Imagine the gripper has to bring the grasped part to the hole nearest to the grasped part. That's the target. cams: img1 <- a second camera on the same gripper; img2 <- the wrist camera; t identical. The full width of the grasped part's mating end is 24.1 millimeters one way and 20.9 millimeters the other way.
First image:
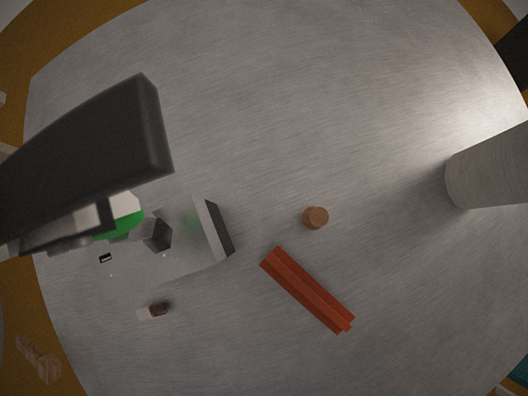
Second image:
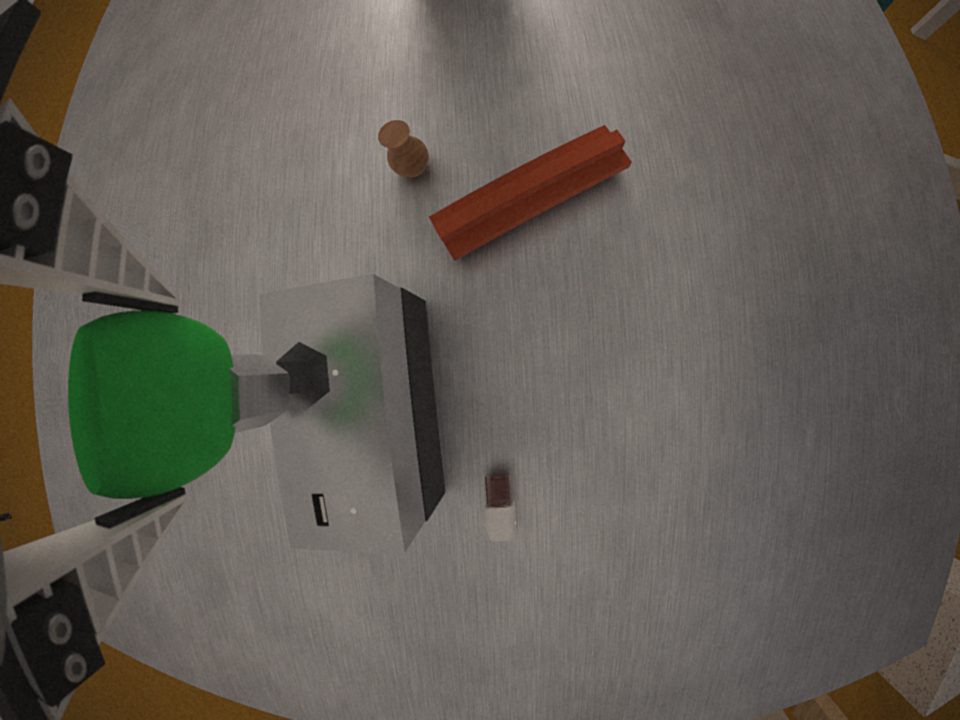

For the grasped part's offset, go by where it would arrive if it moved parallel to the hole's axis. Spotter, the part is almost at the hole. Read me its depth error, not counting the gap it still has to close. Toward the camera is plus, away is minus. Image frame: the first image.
-6.8 mm
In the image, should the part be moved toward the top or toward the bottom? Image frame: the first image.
Bottom
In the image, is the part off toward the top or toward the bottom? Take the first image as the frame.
Top
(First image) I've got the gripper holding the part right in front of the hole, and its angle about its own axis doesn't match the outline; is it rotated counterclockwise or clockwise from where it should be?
It's rotated 6° clockwise from where it should be.
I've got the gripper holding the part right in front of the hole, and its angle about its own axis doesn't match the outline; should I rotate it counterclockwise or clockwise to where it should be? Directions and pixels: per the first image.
Rotate it 6° counterclockwise.
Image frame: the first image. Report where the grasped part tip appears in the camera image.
(141, 223)
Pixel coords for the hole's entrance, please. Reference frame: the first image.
(157, 235)
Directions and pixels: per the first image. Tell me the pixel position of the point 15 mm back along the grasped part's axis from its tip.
(128, 222)
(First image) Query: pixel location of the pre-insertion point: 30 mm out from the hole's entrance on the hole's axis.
(133, 237)
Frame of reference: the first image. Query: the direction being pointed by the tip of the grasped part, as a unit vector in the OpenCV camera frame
[0.04, 0.11, 0.99]
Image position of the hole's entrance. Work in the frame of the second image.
(301, 376)
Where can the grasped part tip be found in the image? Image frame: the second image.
(265, 390)
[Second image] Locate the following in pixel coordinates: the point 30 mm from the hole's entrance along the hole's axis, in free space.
(252, 379)
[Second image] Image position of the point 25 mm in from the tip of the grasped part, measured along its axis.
(219, 395)
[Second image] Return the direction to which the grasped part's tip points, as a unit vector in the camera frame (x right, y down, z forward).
[0.12, 0.00, 0.99]
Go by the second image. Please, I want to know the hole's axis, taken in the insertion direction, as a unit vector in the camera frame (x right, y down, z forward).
[0.12, 0.00, 0.99]
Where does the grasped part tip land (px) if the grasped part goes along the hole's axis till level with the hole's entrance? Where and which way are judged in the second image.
(279, 388)
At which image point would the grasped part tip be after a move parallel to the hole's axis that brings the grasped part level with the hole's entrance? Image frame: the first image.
(147, 223)
